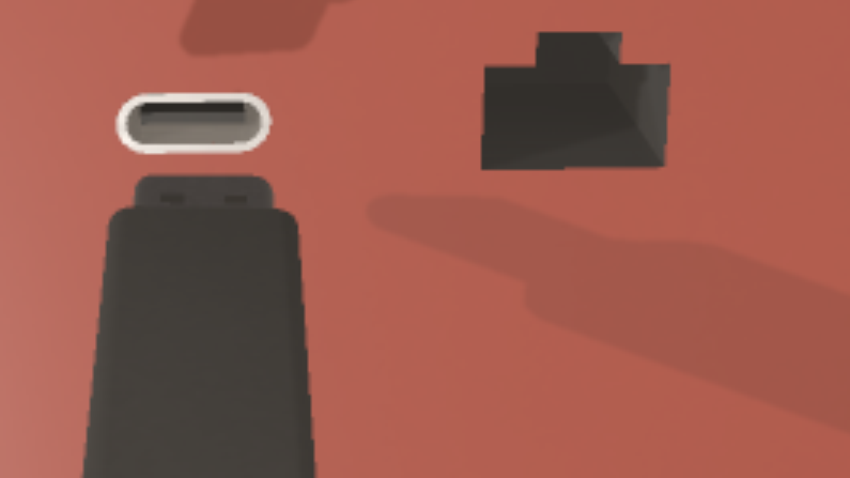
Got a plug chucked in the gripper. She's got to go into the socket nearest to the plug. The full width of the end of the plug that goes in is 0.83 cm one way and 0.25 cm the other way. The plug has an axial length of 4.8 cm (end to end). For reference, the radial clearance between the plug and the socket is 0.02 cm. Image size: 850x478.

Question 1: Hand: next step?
Swing the plug's back end 4.7° right and 2.4° towards the camera, pivoting on its tip. Shift the plug 0.7 mm towards the camera. Then guide it straight in.
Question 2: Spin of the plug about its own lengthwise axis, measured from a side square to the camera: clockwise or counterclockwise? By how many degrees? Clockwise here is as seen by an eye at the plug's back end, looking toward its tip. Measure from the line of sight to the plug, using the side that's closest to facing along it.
0.0°
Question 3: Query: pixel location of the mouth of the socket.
(193, 122)
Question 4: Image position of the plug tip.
(204, 192)
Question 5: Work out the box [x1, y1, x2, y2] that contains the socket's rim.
[126, 101, 260, 144]
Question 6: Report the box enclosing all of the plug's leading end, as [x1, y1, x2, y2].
[135, 172, 272, 212]
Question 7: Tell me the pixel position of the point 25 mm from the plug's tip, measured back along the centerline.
(200, 431)
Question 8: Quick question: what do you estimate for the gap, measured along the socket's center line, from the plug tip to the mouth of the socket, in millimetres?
8.9 mm
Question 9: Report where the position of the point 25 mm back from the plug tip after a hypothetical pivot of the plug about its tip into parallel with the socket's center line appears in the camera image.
(238, 405)
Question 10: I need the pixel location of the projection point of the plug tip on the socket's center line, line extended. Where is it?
(203, 180)
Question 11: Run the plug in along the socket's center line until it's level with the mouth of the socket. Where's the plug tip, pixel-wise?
(194, 133)
